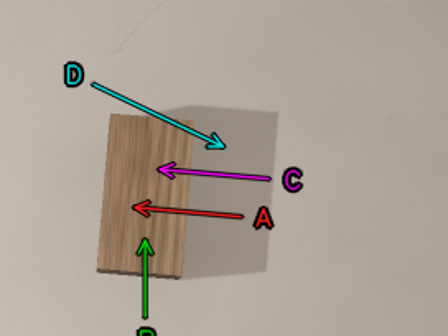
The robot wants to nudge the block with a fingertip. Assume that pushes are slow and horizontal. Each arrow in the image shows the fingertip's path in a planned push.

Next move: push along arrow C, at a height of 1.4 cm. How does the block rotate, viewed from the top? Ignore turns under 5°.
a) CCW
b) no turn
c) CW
a
